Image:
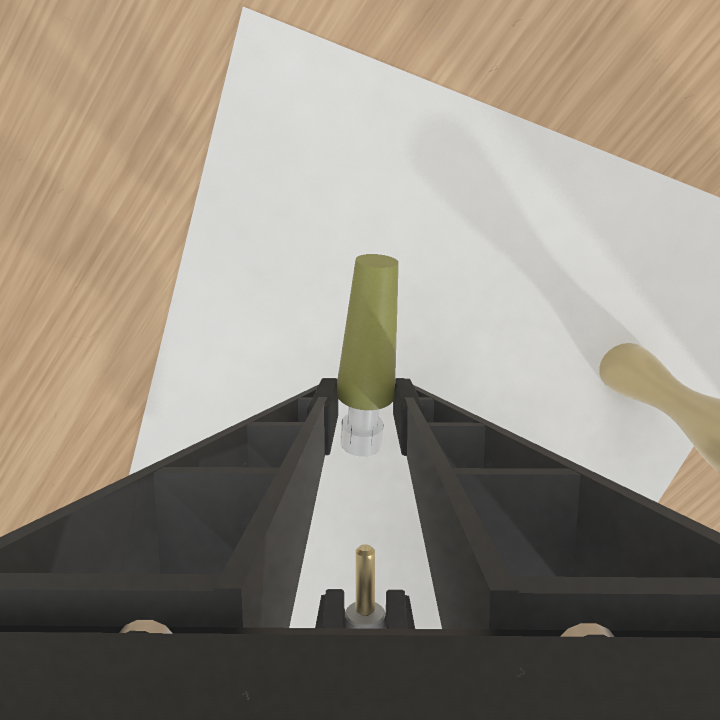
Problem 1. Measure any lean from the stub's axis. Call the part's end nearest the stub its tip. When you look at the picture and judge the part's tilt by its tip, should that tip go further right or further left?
The tip should go further right.
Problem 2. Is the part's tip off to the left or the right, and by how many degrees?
The left, 4°
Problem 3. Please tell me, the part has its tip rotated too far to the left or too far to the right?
Too far to the left.
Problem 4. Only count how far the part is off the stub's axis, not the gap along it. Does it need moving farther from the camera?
No.
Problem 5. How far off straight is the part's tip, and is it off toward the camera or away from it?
21°, away from the camera
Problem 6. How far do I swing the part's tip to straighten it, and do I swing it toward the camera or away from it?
21°, toward the camera
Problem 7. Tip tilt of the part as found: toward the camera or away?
As found, the tip is tilted 21° away from the camera.
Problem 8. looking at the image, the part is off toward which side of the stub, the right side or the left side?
the left side
